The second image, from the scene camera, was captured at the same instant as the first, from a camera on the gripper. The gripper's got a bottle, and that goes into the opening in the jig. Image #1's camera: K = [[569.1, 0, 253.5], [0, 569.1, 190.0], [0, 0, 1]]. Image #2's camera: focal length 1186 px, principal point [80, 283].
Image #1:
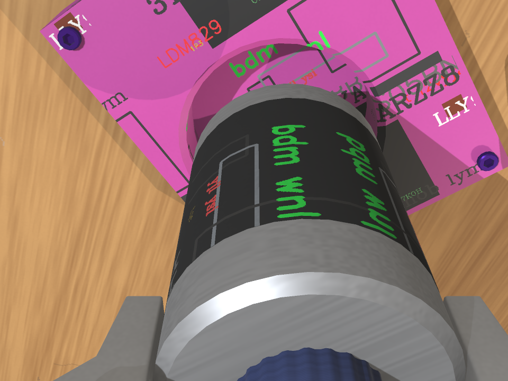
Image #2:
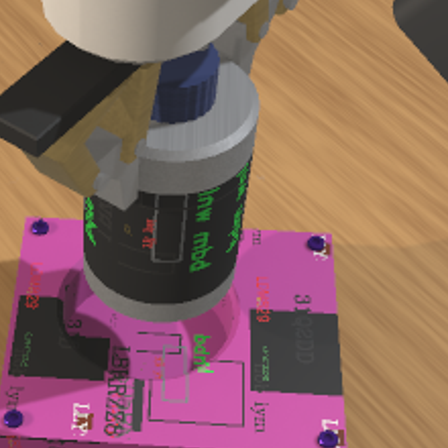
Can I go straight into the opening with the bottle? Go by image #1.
No. Move the bottle 3.0 mm further from the camera. Then guide it straight in.
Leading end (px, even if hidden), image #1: [286, 168]
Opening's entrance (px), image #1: [281, 140]
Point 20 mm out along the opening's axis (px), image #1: [285, 176]
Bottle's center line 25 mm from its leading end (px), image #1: [291, 226]
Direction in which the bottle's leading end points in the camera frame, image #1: [0.00, -0.53, 0.85]
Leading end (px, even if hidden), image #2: [158, 267]
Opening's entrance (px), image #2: [148, 305]
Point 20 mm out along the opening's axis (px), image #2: [150, 265]
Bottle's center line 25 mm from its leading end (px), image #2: [162, 211]
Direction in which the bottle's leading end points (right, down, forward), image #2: [0.00, 0.64, 0.77]
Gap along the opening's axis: 21.3 mm
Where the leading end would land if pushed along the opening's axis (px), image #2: [155, 310]
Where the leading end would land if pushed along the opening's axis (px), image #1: [282, 130]
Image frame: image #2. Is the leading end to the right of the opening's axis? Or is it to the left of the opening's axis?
Right
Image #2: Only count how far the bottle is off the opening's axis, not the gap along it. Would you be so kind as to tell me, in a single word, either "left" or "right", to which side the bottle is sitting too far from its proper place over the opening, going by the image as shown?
right
